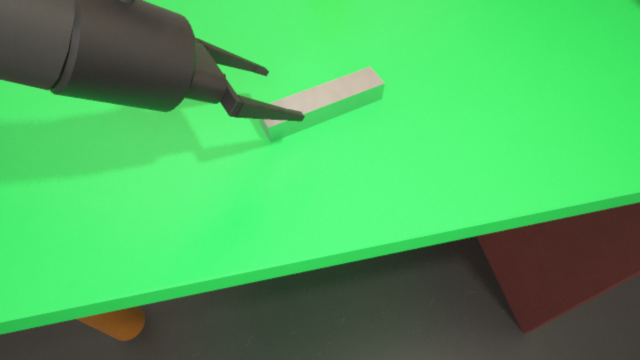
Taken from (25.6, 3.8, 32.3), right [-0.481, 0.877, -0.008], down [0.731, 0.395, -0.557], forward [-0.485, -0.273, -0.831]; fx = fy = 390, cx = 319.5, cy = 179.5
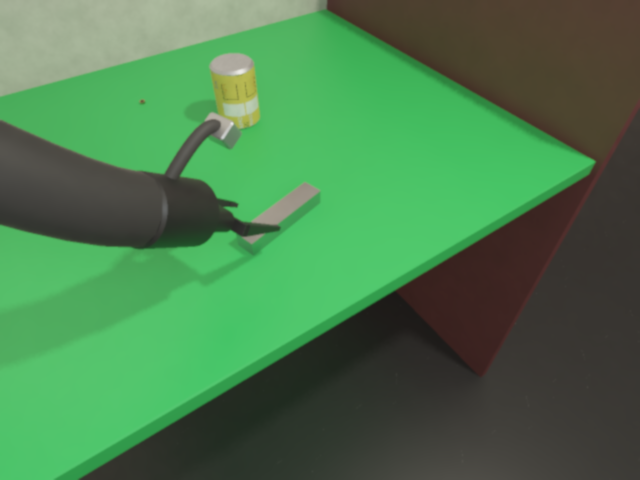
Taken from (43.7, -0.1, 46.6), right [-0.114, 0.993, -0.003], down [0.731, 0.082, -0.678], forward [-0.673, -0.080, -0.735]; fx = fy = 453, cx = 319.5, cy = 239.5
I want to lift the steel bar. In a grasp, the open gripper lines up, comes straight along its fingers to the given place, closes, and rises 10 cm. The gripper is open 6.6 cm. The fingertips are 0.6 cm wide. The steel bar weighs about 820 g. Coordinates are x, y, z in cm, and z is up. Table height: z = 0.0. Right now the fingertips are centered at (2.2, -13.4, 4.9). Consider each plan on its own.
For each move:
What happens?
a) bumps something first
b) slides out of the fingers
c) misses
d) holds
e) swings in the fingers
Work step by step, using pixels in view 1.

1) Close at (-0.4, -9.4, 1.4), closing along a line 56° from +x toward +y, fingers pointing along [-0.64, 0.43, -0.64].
Open fingertips: (316, 95) and (345, 135)
Their height above the table: 1.4 cm
Way in: a finger hits the steel bar at (303, 92).
Answer: a

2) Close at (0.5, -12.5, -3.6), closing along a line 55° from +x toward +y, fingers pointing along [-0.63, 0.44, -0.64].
Open fingertips: (292, 121) and (315, 159)
Their height above the table: -3.6 cm
Way in: a finger hits the table at (252, 112).
Answer: a

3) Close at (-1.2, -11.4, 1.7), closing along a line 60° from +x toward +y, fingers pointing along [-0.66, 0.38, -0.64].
Open fingertips: (302, 84) and (333, 121)
Their height above the table: 1.7 cm
Way in: clear.
The fingers overlap it by 1.6 cm from their tips.
Width at the pads: 3.2 cm
Once gripped, the pads press on it about 5° from head-on.
Weight: about 820 g
Center of mass: (322, 103)
The pads can hold that.
Answer: d

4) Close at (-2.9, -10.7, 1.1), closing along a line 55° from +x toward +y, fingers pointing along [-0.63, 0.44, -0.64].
Open fingertips: (317, 80) and (344, 118)
Their height above the table: 1.1 cm
Way in: clear.
The fingers overlap it by 2.5 cm from their tips.
Width at the pads: 3.0 cm
Once gripped, the pads press on it head-on.
Weight: about 820 g
Center of mass: (322, 103)
The pads can hold that.
Answer: d

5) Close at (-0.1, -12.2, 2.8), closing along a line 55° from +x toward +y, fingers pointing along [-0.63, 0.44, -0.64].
Open fingertips: (292, 79) and (319, 118)
Their height above the table: 2.8 cm
Way in: clear.
Between the pads: nothing. They close 0.2 cm to the side of it.
Answer: c
